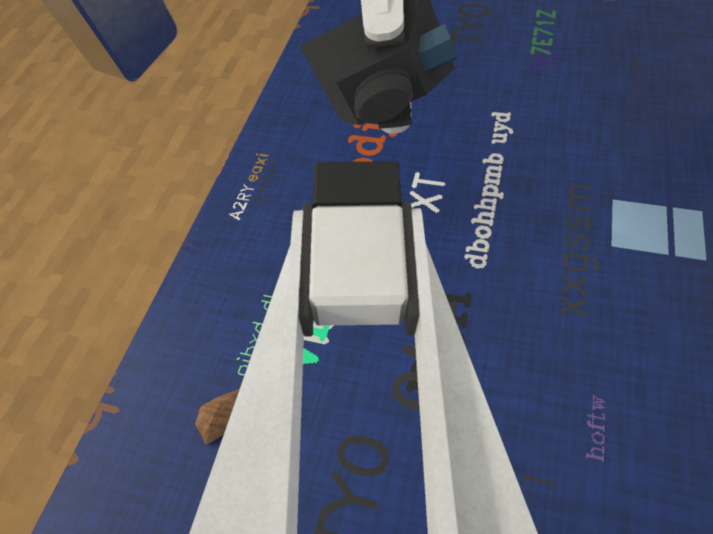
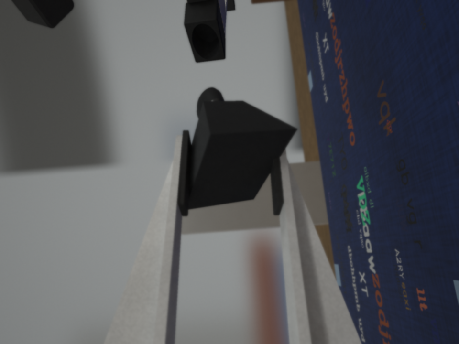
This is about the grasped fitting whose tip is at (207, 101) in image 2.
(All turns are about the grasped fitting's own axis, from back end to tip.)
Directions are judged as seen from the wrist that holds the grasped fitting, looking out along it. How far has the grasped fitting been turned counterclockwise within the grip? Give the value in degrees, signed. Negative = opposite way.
-16.8
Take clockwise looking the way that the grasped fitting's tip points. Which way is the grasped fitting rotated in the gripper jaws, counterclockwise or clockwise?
Clockwise
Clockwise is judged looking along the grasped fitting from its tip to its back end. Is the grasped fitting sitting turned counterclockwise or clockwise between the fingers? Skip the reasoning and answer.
Counterclockwise
